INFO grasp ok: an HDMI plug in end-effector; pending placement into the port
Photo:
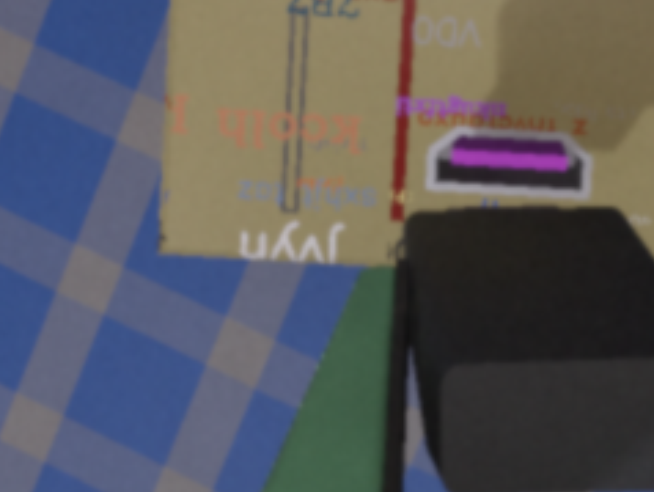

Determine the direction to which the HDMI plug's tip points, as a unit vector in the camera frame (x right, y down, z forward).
[-0.08, -0.05, 1.00]
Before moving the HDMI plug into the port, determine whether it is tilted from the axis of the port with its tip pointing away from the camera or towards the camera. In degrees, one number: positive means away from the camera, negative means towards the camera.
1
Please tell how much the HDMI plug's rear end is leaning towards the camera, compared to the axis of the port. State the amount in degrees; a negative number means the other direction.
1
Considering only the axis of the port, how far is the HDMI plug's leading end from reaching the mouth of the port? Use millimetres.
Unclear when looking along the axis: roughly 2 to 18 mm. A side view would settle it.
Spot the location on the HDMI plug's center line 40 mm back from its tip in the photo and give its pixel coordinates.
[572, 403]
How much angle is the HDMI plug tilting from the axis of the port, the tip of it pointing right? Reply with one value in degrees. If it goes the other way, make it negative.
-5
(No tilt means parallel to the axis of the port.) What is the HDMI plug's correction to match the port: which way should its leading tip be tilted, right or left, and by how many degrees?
Right, 5 degrees
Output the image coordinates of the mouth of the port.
[509, 162]
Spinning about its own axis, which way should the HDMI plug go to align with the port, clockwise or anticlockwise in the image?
It should go clockwise.
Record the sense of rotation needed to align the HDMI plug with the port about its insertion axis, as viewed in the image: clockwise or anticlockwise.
clockwise
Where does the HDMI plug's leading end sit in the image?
[502, 229]
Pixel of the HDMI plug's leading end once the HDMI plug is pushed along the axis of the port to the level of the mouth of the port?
[499, 198]
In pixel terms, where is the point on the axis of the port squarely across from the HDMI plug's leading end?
[513, 190]
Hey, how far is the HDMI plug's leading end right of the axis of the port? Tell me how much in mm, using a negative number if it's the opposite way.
-1.4
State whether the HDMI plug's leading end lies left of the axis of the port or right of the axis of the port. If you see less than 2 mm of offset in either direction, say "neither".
neither
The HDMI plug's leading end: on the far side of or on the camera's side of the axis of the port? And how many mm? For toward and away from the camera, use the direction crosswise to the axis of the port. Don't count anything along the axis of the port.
Far side, 3.5 mm
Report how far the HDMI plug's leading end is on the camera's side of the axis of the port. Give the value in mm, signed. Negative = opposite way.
-3.5
